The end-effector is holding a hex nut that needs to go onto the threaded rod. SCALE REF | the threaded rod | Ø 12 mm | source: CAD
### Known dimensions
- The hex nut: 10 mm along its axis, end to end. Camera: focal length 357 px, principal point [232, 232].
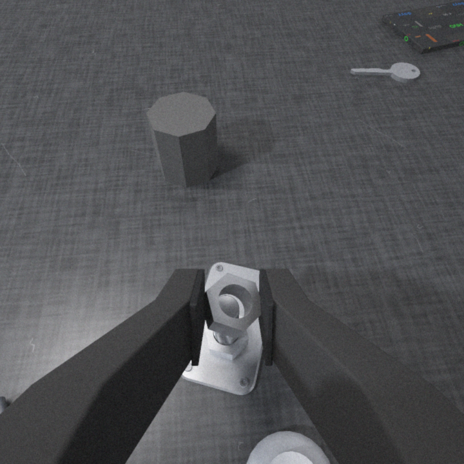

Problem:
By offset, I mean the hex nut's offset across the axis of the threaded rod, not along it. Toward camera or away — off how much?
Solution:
4.5 mm toward the camera.

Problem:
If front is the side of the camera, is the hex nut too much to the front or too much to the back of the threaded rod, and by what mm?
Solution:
Too much to the front, 4.5 mm.

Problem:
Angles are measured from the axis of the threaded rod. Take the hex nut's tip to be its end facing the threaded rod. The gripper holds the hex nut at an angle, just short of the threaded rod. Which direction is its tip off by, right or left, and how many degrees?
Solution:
Left, 15 degrees

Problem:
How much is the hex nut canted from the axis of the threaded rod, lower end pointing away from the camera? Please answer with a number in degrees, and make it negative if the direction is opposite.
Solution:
3

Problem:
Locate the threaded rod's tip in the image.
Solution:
[225, 308]

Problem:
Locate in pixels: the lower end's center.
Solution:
[228, 310]

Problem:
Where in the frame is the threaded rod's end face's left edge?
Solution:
[211, 308]

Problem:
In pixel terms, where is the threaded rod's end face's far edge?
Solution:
[224, 294]

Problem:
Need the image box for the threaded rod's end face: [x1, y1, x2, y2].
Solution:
[211, 295, 239, 321]

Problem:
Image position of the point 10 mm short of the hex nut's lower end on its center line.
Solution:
[235, 301]

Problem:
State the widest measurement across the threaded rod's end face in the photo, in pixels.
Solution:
28 px

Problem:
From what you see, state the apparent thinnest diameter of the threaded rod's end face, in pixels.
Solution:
27 px

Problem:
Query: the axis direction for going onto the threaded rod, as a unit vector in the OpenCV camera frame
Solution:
[0.00, 0.56, 0.83]

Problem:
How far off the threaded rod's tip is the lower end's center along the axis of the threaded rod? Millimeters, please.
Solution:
9.0 mm

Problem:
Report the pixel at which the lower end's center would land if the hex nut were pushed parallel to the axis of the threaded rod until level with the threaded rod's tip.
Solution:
[228, 318]

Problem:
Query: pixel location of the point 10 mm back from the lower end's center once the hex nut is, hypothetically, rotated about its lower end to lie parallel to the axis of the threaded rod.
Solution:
[228, 299]
